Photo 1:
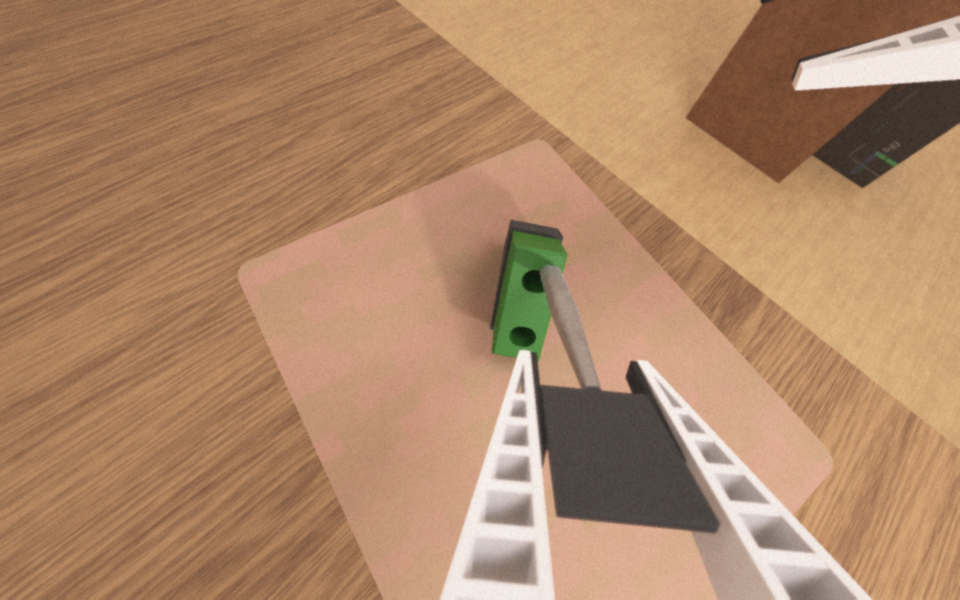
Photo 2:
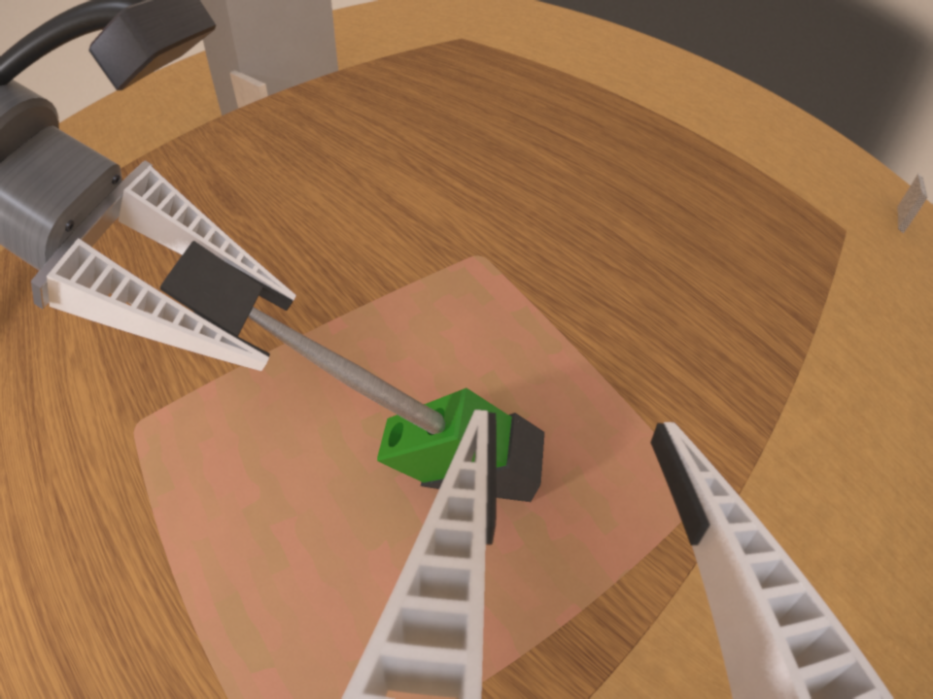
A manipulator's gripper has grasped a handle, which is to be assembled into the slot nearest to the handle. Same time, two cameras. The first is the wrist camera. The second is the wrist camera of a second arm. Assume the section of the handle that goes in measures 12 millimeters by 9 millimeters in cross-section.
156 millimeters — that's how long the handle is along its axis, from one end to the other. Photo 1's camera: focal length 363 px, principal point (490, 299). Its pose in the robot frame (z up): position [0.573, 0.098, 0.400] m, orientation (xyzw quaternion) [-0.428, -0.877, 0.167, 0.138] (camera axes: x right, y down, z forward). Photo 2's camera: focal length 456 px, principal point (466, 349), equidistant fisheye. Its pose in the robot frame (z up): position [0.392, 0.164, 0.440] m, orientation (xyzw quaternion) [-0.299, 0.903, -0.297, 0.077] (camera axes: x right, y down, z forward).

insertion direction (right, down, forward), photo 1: [0.05, -0.37, 0.93]
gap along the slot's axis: 1 mm
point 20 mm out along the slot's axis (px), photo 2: (408, 405)
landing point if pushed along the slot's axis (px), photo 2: (443, 428)
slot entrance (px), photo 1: (535, 281)
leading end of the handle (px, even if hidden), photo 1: (549, 271)
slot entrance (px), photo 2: (435, 421)

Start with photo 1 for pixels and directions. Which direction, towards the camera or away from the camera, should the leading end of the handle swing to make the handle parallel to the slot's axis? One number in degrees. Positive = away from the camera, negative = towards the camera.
0
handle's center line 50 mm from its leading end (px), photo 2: (367, 384)

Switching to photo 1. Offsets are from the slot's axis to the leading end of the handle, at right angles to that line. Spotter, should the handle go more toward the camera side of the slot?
No

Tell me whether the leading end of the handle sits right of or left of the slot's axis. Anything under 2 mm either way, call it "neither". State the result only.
right
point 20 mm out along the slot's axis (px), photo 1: (538, 293)
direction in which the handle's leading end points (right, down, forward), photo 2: [0.70, 0.50, 0.51]
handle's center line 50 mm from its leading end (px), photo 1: (561, 303)
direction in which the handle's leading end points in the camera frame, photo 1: [0.05, -0.37, 0.93]
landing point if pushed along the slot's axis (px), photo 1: (549, 270)
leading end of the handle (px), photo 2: (441, 426)
